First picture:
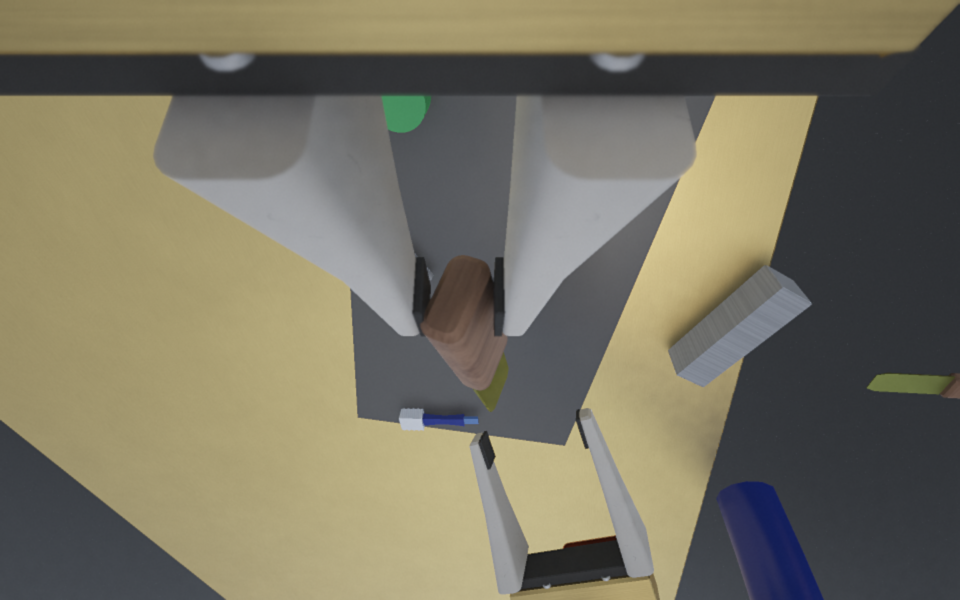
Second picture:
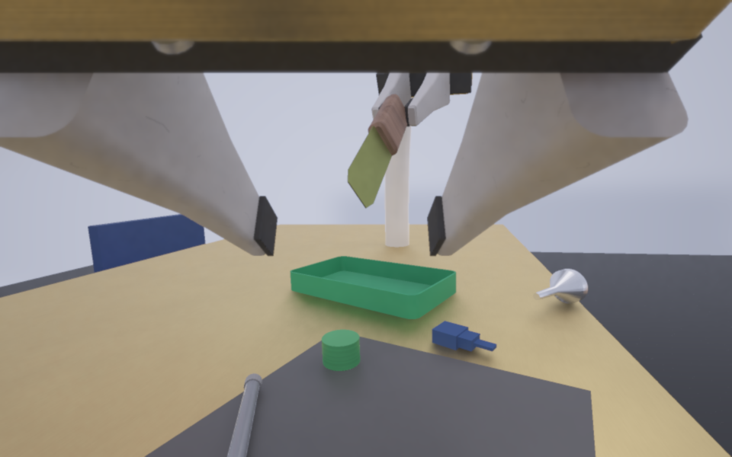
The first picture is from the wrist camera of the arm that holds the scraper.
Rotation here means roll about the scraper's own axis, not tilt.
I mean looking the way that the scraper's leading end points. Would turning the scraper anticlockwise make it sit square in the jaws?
Yes
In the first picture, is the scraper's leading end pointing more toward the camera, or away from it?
Away
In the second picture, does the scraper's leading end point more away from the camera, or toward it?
Toward
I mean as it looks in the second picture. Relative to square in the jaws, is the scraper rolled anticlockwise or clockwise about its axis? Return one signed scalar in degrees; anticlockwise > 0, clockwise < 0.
+23
